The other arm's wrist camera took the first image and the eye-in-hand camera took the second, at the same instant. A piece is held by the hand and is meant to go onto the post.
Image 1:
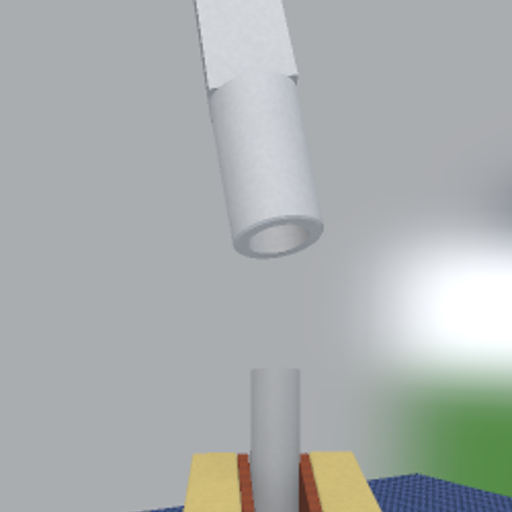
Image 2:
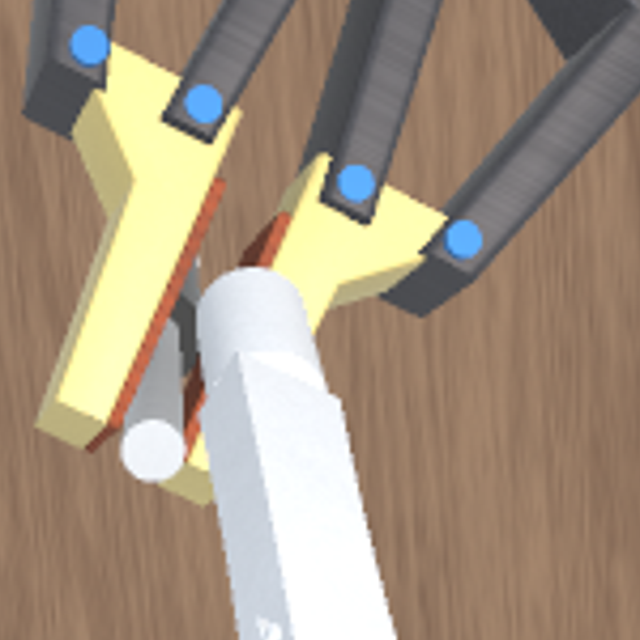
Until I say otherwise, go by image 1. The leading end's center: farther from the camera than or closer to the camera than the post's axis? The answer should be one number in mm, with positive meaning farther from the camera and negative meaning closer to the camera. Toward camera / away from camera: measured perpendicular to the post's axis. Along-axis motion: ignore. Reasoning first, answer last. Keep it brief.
Image 1: leading end at [278, 239], post at [275, 370]
Image 2: leading end at [250, 318], post at [153, 451]
Let g be the gap along the axis, d the offset away from image 1's camera, and s the offset to the right in image 1
s ≈ 0.3 mm
In image 1 it looks 16.4 mm out along the axis: 0.99 g - 0.11 d = 16.4
In image 2 it looks -13.8 mm out along the axis: 0.24 g + 0.84 d - 0.49 s = -13.8
Solving: g = 14.3 mm, d = -20.3 mm
Answer: -20.3
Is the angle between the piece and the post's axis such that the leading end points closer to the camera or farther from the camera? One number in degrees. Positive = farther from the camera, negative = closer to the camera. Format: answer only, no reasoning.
-11
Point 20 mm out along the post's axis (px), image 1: [276, 233]
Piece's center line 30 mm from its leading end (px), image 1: [240, 30]
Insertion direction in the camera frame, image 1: [-0.01, 1.00, -0.01]
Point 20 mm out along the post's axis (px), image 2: [152, 497]
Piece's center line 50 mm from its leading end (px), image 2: [302, 571]
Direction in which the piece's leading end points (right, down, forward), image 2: [-0.06, -0.60, 0.80]
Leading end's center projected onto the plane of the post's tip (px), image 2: [245, 294]
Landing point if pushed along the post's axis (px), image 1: [277, 352]
